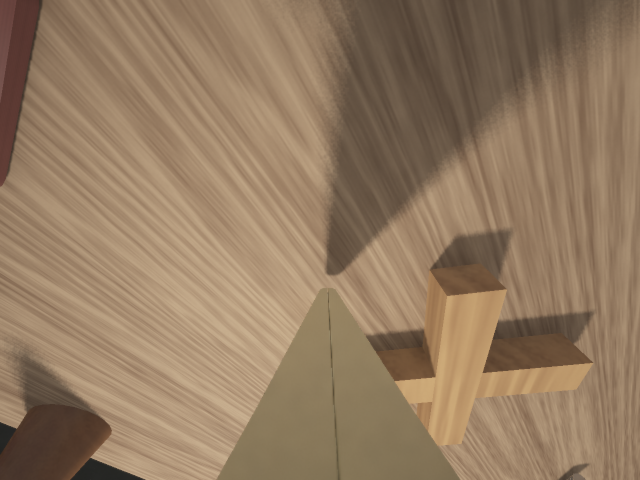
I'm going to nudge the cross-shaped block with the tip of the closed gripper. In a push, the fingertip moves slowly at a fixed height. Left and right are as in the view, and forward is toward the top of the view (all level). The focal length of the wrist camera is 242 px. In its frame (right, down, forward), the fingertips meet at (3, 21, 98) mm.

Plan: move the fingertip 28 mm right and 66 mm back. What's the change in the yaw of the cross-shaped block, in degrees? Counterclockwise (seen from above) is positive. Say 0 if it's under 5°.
20

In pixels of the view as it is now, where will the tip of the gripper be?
(377, 385)
